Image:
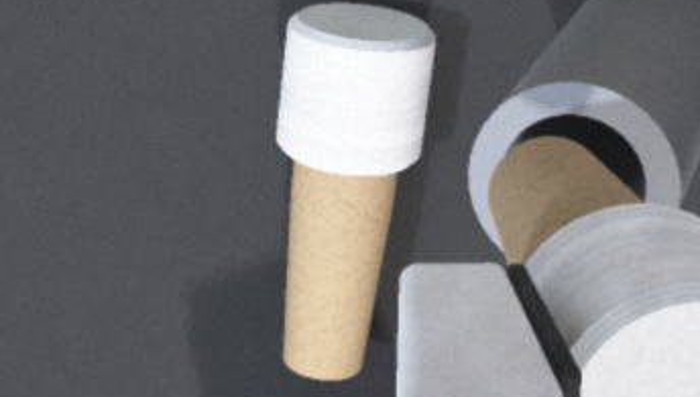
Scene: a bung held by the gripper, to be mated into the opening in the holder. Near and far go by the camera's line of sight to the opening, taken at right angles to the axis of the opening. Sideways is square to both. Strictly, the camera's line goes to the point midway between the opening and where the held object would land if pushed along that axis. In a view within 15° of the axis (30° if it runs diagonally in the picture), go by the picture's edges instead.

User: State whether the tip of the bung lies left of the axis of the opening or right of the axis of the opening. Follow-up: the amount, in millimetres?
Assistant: Left, 1.6 mm

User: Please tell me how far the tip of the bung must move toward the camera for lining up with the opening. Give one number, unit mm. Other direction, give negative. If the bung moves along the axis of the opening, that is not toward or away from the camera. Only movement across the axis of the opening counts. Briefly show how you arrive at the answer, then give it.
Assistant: Tip at (546,192), opening at (572,184)
Gap along the axis ≈ 9.9 mm
Pushed straight in, it lands at (567,159)
Its miss has a component of 19.2 px toward the camera
Scale that way ≈ 9.94 px/mm
Offset = 19.2 / 9.94 = 1.9 mm
Final answer: -1.9

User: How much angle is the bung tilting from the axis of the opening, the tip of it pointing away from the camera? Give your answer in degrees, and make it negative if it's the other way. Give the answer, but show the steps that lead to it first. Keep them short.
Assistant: Tip at (546,192)
30 mm back along its center line: (629,321)
If it were straight, that would be at (464,323)
The difference has a component of 74.3 px toward the camera
At about 12.45 px/mm, that's 74.3 / 12.45 = 6.0 mm
Its rear end leans asin(6.0 / 30) = 12° that way, so its tip points away from the camera
Final answer: 12

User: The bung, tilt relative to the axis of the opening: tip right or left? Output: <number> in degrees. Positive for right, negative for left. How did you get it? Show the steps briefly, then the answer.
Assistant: Tip at (546,192)
30 mm back along its center line: (629,321)
If it were straight, that would be at (464,323)
The difference has a component of 139.1 px right
At about 14.13 px/mm, that's 139.1 / 14.13 = 9.8 mm
Its rear end leans asin(9.8 / 30) = 19° that way, so its tip points left
Final answer: -19
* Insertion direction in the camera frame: [0.37, -0.30, 0.88]
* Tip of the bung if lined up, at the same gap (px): (551,219)
